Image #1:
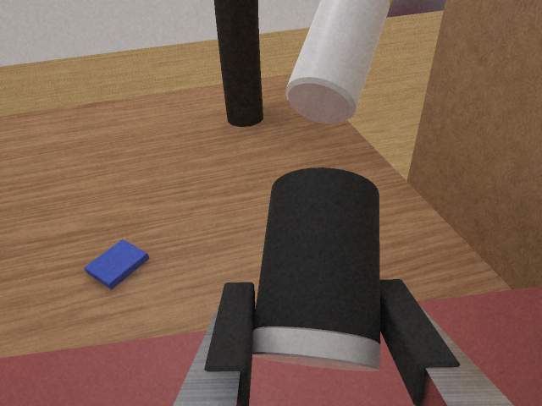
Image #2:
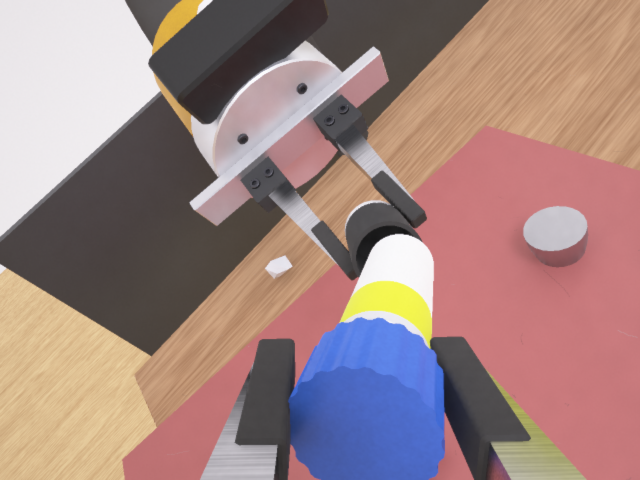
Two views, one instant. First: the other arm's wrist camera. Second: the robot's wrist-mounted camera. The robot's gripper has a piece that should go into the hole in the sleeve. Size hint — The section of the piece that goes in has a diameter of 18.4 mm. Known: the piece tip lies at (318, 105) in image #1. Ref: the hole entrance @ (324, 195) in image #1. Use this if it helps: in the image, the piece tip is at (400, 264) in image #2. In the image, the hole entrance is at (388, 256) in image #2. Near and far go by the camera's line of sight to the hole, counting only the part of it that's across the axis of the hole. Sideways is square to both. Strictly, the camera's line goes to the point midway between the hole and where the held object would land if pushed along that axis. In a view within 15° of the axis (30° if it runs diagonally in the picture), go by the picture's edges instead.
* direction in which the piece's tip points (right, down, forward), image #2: [0.25, -0.30, 0.92]
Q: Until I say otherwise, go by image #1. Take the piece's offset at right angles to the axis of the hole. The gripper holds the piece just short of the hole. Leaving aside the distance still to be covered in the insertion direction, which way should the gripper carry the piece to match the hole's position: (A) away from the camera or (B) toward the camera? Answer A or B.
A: A
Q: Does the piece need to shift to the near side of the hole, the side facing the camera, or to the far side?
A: far
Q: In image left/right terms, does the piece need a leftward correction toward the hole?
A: No
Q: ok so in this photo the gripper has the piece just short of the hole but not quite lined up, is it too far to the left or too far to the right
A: too far to the left
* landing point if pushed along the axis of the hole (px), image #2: (387, 241)
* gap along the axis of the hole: 23 mm
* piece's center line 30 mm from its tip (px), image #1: (351, 14)
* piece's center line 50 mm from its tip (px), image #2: (378, 360)
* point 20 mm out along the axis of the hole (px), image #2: (399, 278)
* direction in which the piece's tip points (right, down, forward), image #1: [-0.33, 0.90, -0.28]
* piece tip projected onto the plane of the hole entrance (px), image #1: (312, 185)
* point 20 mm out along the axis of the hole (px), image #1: (328, 126)
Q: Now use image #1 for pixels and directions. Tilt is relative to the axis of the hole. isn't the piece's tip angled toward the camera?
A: no
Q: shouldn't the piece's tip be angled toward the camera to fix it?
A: yes
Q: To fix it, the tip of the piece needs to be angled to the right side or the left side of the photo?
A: It needs to be angled to the right side.
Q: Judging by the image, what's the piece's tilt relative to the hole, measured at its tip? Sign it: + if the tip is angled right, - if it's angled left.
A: -13°
